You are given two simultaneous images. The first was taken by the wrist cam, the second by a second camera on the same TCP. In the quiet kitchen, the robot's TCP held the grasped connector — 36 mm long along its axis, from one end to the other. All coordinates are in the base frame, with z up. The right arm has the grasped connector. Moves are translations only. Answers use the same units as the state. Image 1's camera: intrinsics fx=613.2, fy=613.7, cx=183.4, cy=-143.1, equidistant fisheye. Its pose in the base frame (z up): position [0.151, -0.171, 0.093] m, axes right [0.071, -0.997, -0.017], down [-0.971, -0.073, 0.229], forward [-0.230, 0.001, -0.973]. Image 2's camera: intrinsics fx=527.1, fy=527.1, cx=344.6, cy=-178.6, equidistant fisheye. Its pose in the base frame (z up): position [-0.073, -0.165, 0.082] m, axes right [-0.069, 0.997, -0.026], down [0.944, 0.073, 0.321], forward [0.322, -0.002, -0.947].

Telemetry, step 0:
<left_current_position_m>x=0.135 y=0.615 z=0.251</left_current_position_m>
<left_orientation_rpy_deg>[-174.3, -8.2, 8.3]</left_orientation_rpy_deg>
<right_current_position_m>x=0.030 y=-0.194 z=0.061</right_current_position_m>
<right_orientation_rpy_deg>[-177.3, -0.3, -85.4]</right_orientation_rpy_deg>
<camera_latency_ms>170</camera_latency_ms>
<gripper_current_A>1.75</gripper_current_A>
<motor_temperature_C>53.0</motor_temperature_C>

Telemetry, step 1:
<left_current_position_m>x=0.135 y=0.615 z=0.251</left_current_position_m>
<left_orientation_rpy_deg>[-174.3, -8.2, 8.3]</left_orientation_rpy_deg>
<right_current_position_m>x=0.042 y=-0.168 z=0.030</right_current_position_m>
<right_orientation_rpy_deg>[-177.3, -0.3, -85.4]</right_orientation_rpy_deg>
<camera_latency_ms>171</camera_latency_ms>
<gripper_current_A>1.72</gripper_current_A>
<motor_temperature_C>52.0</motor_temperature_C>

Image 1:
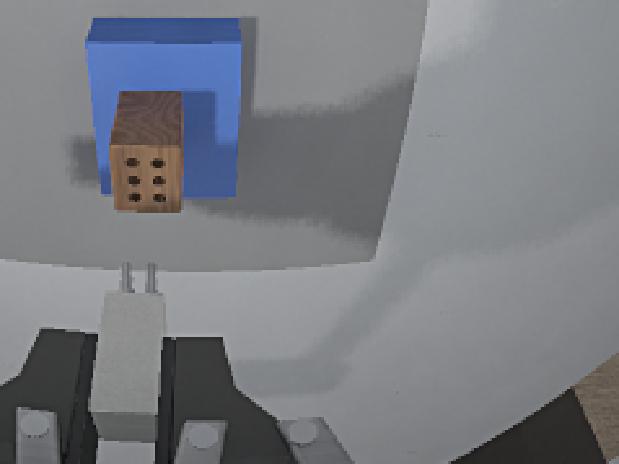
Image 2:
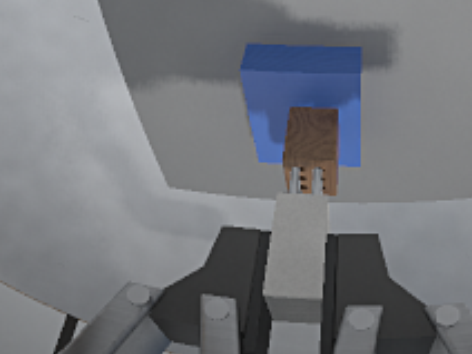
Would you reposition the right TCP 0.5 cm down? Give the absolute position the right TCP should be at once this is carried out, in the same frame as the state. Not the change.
x=0.042 y=-0.168 z=0.025

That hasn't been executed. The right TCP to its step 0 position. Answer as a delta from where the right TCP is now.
x=-0.012 y=-0.026 z=0.031
